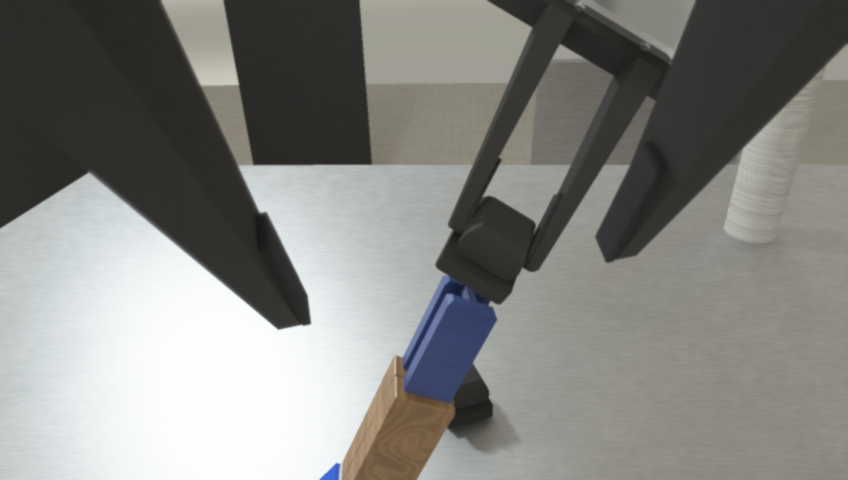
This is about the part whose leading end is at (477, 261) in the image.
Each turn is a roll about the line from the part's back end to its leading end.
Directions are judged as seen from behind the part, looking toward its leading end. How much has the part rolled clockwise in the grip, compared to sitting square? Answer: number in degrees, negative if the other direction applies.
+3
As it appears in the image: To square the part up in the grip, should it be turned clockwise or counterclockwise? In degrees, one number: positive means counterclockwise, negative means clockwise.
+3
